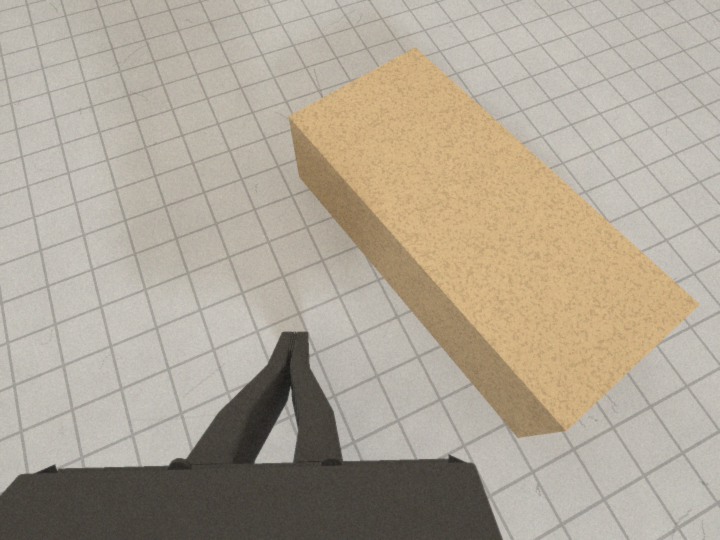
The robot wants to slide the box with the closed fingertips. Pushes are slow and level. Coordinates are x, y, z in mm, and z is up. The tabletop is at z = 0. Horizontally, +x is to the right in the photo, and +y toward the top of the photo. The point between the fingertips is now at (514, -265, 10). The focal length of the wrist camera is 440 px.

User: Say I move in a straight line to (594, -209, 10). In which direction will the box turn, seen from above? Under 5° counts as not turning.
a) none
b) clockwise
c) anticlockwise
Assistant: a

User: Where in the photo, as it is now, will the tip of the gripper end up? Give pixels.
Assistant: (478, 228)

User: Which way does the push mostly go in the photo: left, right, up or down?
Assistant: right

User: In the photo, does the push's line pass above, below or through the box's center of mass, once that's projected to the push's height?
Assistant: Through it

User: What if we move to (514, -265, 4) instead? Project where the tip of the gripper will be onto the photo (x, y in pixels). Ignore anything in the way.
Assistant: (297, 352)

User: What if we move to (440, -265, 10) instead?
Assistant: (110, 348)

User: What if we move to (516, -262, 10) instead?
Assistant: (301, 341)

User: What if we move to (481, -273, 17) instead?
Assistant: (203, 365)
